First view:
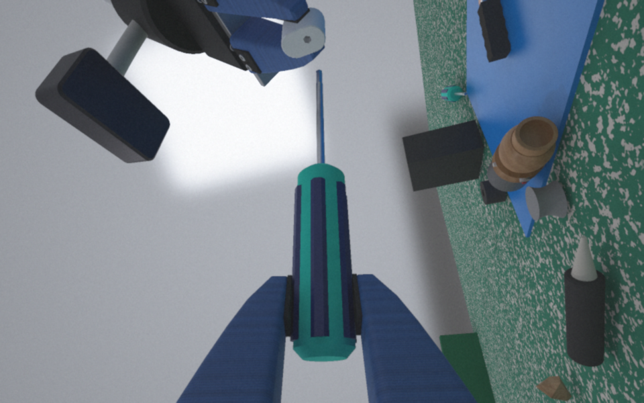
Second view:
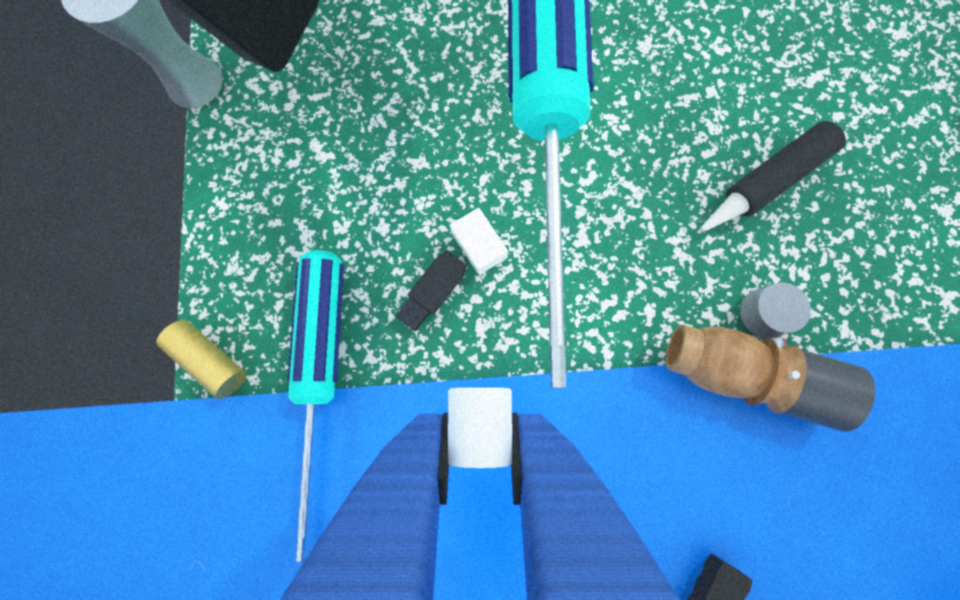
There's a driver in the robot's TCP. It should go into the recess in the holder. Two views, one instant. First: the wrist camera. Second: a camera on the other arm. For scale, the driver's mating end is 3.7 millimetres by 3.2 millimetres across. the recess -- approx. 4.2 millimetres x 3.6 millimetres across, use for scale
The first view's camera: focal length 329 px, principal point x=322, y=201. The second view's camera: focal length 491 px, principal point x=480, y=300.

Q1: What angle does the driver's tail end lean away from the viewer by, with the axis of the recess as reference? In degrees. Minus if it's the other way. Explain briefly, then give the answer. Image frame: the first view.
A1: If it were straight, the driver would be seen about 37° from end-on
It's seen about 37° from end-on
Its tail end leans 37 - 37 = 0°
Answer: 0

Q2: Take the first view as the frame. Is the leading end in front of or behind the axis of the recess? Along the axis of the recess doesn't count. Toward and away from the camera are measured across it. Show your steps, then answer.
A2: The first view: leading end at x=319, y=72, recess at x=307, y=39
The second view: leading end at x=558, y=388, recess at x=476, y=389
Let g be the gap along the axis, d the offset away from the first view's camera, and s the offset to the right in the first view
s ≈ 5.9 mm
In the first view it looks 15.4 mm out along the axis: 0.53 g + 0.85 d - 0.03 s = 15.4
In the second view it looks 0.2 mm out along the axis: 1.0 g + 0.01 d - 0.02 s = 0.2
Solving: g = 0.1 mm, d = 18.2 mm
Answer: behind

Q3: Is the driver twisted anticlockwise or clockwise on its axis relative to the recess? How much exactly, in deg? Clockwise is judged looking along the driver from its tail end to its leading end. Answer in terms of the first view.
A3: Hard to tell from this view: probably between 48° clockwise and 16° clockwise. A closer look or another angle would help.

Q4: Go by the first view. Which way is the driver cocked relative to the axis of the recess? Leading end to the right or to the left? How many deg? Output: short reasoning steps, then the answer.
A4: Leading end at x=319, y=72
50 mm back along its center line: x=320, y=142
If it were straight, that would be at x=320, y=142
The difference has a component of 0.2 px to the left
At about 2.19 px/mm, that's 0.2 / 2.19 = 0.1 mm
Its tail end leans asin(0.1 / 50) = 0° that way
Answer: 0°
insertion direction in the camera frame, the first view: [-0.02, -0.85, 0.53]
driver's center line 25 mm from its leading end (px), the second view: x=555, y=284
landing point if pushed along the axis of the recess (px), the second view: x=558, y=389
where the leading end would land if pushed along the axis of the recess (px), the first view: x=319, y=71

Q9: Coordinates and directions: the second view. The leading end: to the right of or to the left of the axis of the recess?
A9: right
